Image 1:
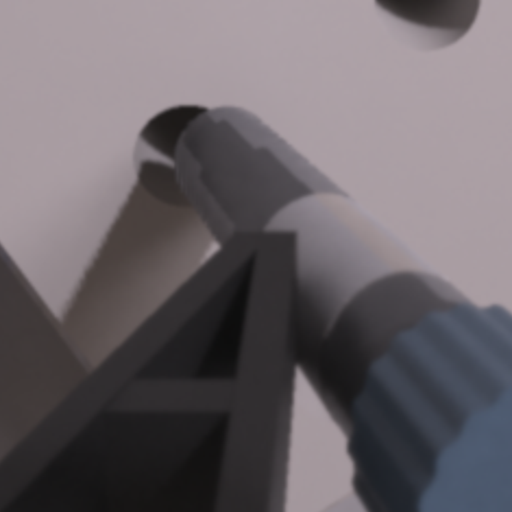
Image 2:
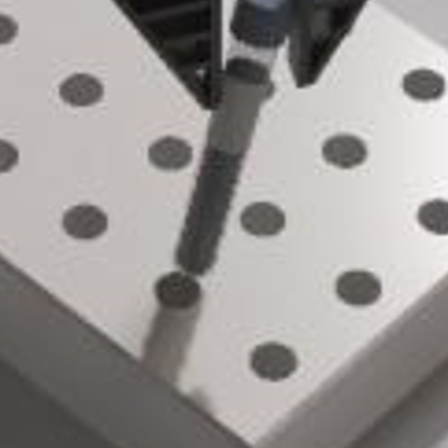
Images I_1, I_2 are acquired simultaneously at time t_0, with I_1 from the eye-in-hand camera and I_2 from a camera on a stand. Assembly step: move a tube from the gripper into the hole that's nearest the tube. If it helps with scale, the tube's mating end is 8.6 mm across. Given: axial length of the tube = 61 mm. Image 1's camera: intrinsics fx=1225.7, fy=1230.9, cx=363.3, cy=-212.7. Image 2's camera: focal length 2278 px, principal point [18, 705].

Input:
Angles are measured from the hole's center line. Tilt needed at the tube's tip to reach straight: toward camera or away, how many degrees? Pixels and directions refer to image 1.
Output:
Toward, 12°
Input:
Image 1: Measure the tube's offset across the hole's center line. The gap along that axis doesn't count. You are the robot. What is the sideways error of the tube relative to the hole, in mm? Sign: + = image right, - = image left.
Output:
+3.0 mm
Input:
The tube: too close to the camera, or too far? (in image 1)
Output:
Too close
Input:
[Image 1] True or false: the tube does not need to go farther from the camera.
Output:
False
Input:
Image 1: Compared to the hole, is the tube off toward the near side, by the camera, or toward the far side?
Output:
Toward the near side, 2.1 mm.
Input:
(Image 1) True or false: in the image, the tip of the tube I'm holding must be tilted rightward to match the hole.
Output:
True
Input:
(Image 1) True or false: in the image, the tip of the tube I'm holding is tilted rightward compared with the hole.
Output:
False
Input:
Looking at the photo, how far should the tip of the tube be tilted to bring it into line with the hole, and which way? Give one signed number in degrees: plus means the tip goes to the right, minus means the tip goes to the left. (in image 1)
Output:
12°
